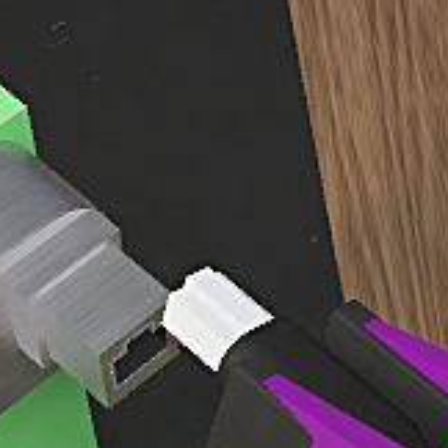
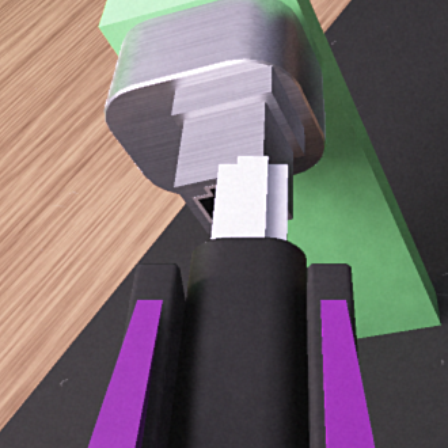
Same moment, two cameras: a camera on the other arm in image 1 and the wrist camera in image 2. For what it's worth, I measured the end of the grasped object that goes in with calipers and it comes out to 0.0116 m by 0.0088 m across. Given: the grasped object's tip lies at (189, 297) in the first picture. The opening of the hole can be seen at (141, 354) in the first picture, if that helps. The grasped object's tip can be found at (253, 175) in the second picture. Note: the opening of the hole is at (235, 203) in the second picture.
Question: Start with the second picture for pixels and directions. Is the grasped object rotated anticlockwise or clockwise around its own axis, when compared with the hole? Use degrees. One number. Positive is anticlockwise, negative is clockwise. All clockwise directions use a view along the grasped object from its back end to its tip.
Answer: -19
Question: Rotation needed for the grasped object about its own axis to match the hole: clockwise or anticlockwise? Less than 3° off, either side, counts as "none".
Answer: Anticlockwise
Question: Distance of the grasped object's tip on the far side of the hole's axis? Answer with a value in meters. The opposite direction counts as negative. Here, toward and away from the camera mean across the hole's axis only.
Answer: -0.0144
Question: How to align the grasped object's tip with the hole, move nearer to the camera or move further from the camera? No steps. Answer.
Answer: Further
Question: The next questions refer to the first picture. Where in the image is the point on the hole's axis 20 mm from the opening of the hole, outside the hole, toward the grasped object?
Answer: (220, 423)
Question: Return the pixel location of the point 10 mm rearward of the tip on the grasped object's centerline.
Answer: (230, 332)
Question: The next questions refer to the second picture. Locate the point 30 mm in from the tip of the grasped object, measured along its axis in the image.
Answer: (243, 359)
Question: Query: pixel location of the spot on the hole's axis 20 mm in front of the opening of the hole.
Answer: (227, 308)
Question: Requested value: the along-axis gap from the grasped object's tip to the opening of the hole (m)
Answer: 0.0040 m
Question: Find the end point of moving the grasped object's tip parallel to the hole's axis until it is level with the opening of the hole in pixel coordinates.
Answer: (254, 156)
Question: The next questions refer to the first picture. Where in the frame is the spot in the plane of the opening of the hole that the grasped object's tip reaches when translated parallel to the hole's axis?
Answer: (173, 283)
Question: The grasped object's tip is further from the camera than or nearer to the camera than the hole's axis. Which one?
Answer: Nearer
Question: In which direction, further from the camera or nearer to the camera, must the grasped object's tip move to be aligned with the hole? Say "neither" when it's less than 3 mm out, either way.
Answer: Further
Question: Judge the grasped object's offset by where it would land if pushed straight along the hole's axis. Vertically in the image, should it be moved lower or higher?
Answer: Lower
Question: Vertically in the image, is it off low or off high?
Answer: High
